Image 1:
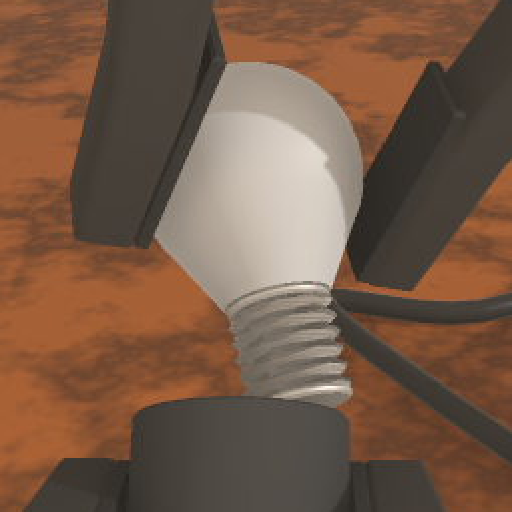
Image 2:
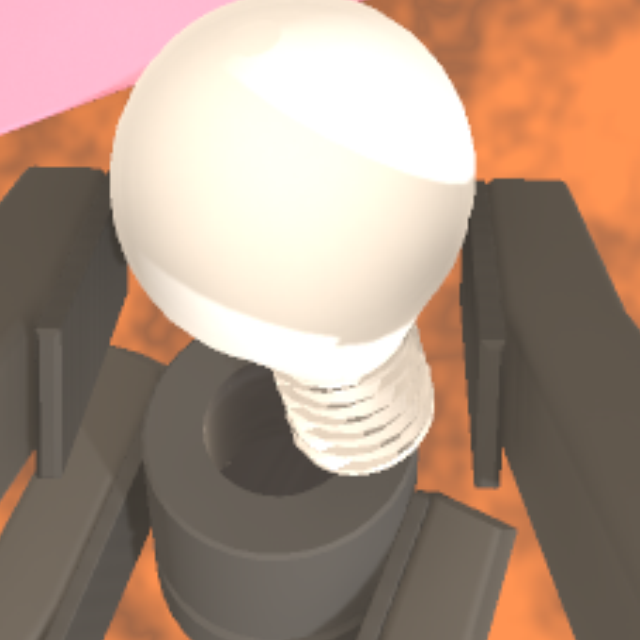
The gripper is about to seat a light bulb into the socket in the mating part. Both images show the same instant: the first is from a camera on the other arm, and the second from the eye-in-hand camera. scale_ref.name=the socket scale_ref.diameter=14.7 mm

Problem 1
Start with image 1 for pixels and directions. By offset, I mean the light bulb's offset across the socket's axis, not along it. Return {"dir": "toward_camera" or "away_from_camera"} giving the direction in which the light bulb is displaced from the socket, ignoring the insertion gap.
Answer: {"dir": "away_from_camera"}
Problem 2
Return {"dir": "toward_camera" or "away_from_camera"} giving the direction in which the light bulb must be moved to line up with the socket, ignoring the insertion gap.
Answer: {"dir": "toward_camera"}
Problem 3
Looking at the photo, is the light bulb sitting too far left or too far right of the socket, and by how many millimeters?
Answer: Too far right, 7.3 mm
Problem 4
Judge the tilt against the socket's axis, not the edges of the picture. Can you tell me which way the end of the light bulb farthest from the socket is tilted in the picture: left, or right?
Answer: Left
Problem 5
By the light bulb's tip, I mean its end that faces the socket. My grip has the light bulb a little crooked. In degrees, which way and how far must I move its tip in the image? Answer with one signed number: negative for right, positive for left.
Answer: 13°
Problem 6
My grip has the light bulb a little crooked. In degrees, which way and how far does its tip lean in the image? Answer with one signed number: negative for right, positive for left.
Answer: -13°
